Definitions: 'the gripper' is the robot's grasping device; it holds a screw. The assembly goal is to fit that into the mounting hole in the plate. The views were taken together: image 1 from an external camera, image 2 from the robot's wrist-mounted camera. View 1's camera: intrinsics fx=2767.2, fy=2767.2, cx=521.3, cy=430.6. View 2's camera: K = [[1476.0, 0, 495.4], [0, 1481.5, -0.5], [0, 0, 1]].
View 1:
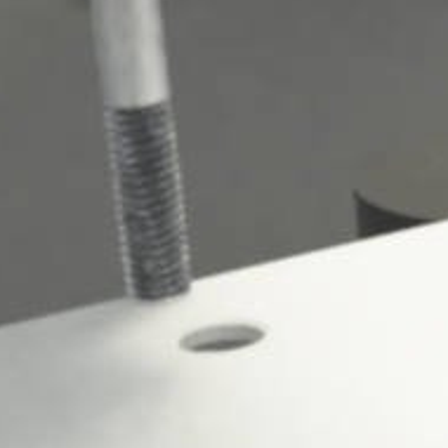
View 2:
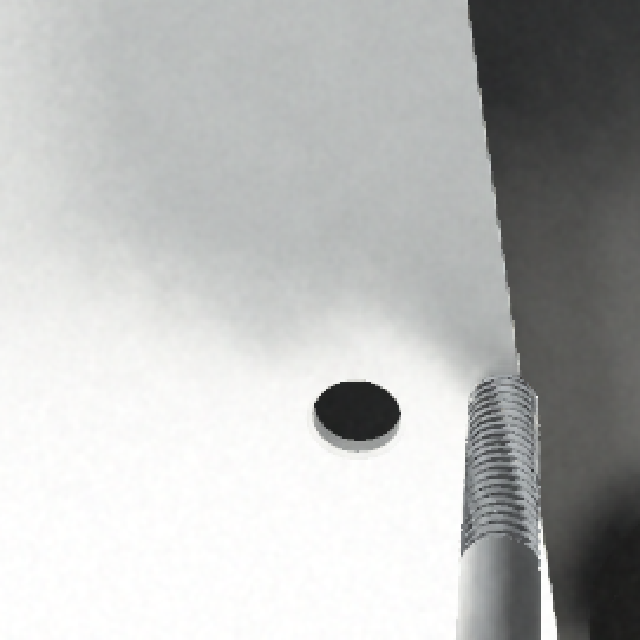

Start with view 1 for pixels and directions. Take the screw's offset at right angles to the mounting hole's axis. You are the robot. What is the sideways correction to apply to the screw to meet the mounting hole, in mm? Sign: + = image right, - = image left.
+5 mm

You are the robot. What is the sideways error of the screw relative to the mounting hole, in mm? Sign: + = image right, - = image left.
-5 mm

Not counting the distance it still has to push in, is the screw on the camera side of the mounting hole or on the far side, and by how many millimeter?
On the far side, 12 mm.

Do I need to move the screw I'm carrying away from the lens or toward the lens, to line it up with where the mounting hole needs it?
I need to move it toward the lens.

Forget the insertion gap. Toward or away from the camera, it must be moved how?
Toward the camera
